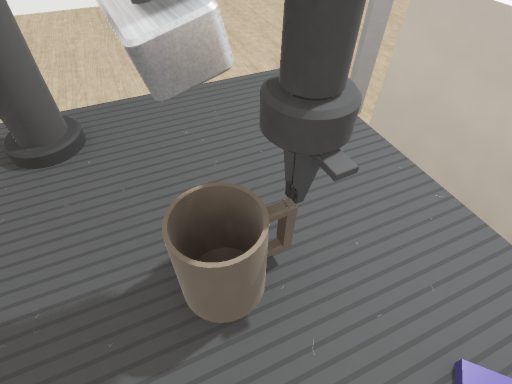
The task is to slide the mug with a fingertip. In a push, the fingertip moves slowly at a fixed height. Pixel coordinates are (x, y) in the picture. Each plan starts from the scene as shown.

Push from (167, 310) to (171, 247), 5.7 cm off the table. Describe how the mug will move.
It slides, and turns clockwise by about 25° (seen from above).

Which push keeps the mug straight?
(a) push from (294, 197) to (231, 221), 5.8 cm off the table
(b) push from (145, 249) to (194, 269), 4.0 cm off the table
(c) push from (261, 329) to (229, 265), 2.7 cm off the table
(c)
